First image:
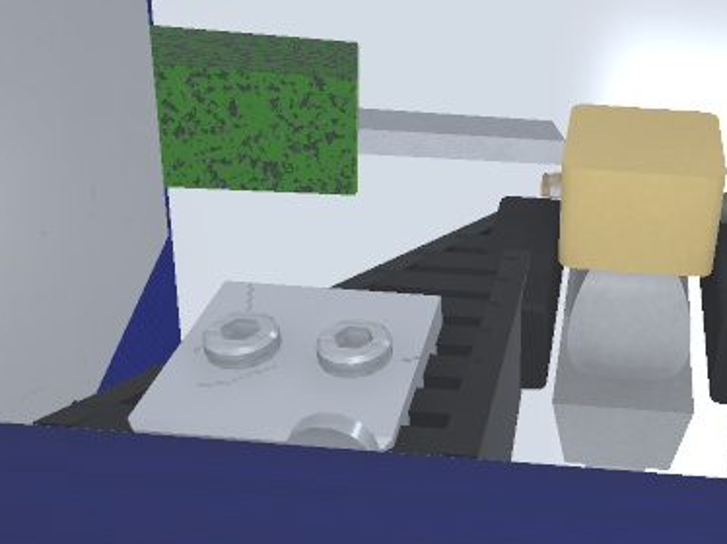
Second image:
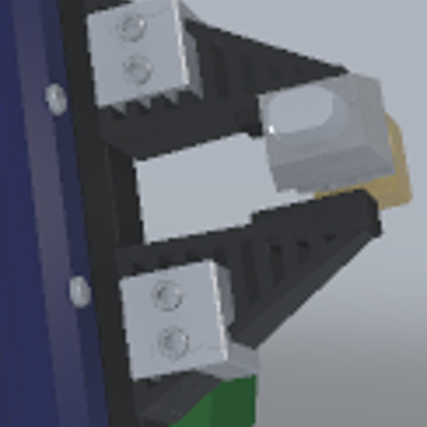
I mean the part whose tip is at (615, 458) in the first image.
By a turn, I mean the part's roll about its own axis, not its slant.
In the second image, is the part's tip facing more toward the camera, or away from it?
Toward

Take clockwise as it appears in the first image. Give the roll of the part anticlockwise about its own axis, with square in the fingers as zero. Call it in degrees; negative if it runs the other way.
0.0
